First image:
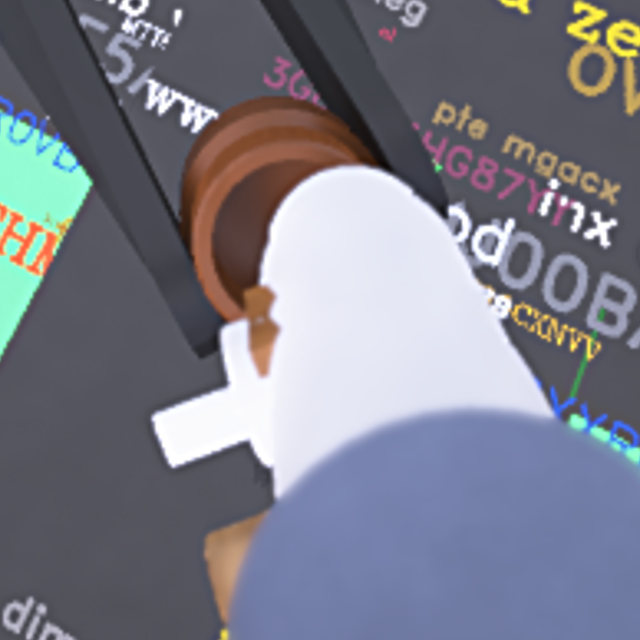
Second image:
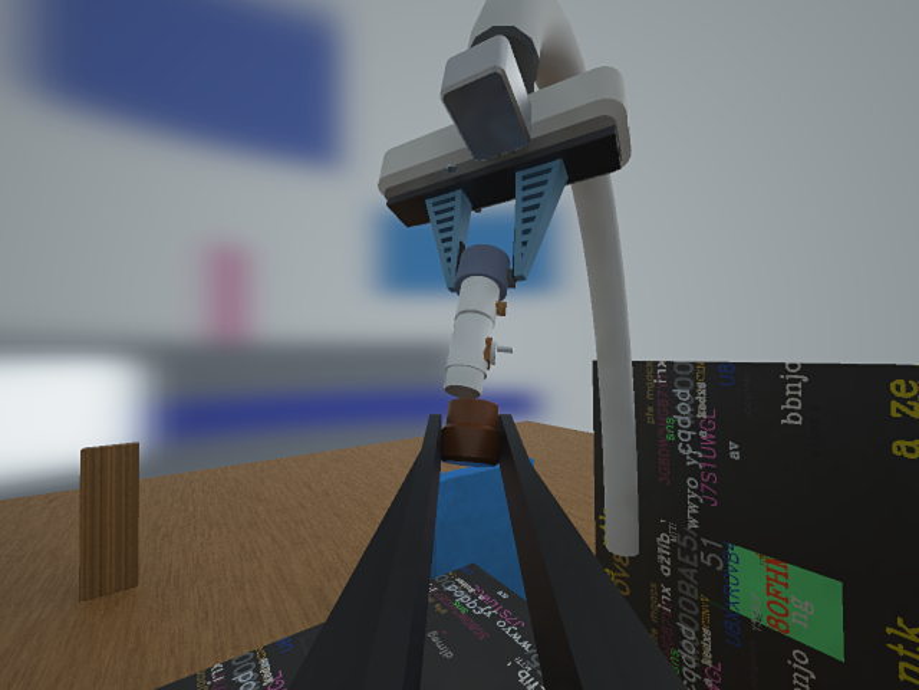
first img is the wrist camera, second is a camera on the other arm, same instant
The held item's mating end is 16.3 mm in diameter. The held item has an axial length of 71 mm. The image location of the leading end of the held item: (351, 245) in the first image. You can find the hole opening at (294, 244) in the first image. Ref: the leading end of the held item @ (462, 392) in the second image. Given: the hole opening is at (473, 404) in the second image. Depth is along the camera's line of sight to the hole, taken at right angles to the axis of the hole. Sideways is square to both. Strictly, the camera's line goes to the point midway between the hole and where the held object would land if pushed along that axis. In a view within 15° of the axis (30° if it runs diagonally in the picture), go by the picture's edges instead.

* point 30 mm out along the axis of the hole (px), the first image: (332, 352)
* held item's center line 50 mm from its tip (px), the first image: (461, 605)
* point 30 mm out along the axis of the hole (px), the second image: (478, 337)
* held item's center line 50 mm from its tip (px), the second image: (479, 295)
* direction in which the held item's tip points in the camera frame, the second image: [-0.17, 0.88, -0.45]
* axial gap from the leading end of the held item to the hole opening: 5 mm
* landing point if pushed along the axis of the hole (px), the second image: (461, 403)
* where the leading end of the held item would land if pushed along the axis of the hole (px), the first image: (344, 231)

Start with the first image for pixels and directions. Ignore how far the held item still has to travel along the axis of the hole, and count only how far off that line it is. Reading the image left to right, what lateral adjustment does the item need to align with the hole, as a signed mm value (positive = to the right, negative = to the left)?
-5 mm

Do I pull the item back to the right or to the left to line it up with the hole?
left

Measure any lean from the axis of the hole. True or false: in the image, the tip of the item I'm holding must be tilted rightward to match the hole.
False

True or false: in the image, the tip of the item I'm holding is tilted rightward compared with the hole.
True

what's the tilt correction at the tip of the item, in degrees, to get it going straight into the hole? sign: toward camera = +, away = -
-6°

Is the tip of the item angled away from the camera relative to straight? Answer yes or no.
no
